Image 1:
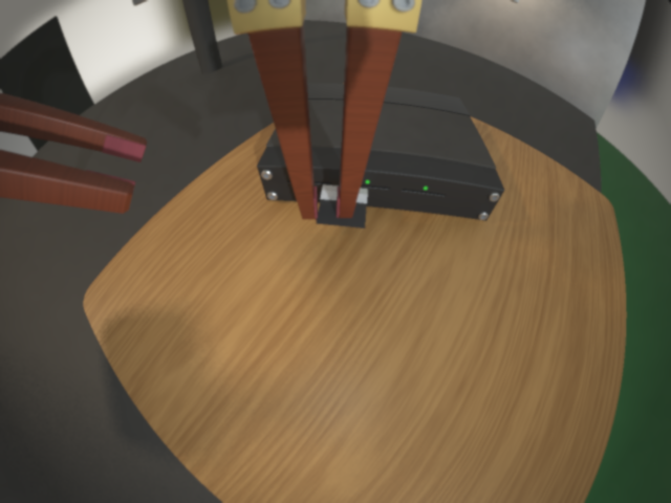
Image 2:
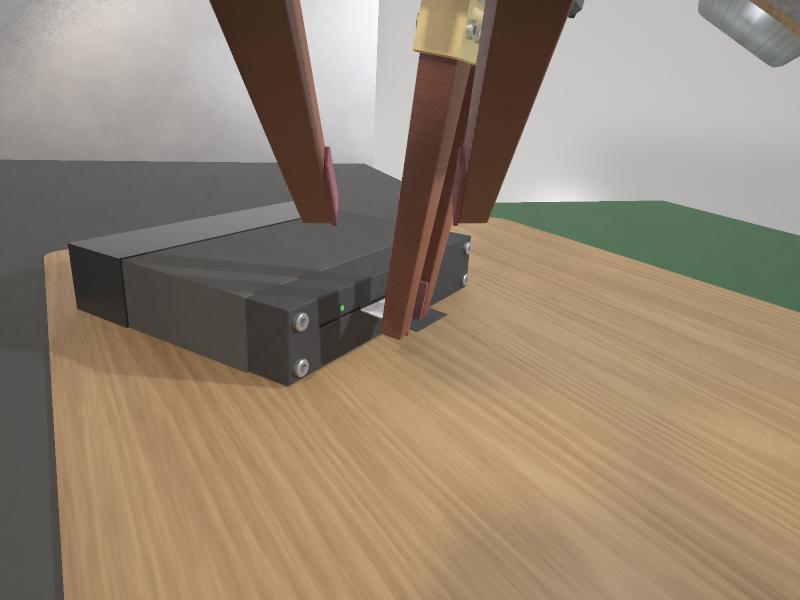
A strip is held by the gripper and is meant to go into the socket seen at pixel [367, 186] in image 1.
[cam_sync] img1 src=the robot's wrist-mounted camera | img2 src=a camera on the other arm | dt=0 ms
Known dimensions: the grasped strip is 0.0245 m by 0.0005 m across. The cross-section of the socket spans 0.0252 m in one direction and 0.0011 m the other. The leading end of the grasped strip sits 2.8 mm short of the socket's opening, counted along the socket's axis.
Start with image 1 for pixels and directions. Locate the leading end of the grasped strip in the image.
[345, 187]
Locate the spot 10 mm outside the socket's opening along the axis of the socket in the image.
[366, 199]
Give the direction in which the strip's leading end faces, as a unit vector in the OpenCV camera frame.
[0.13, -0.89, 0.45]
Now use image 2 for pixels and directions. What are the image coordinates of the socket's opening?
[387, 295]
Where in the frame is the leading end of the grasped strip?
[377, 302]
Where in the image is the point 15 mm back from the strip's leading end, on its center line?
[409, 314]
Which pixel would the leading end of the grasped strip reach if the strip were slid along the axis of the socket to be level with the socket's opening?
[372, 300]
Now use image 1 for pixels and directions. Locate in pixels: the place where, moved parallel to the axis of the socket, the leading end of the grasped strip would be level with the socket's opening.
[345, 183]
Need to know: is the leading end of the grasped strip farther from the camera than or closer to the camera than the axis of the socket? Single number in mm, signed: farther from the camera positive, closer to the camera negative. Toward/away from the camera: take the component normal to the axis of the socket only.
0
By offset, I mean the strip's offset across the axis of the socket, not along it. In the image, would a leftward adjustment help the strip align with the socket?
No
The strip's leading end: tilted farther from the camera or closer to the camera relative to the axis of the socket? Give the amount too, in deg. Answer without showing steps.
5° closer
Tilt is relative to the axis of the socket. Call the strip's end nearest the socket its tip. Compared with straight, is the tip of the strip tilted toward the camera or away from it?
The tip is tilted 5° toward the camera.
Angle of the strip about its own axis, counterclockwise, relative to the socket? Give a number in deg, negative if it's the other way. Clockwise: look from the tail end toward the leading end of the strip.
-1
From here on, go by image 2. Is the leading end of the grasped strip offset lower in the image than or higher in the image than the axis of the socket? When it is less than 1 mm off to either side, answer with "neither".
Lower
